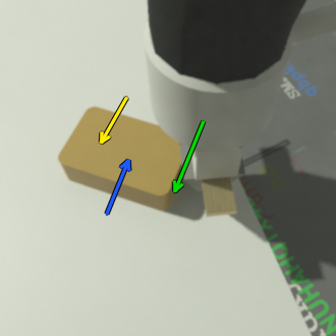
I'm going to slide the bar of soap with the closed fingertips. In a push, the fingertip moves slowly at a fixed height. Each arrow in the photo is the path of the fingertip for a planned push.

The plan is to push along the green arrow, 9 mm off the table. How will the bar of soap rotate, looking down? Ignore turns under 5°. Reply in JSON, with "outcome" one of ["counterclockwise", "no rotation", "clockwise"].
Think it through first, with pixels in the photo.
The push goes from [203, 122] to [175, 190].
In the photo, it goes mostly down.
The center of mass is at [127, 157].
The push's line passes right of the center of mass.
Pushing down, right of the center of mass, turns it clockwise.
Answer: {"outcome": "clockwise"}
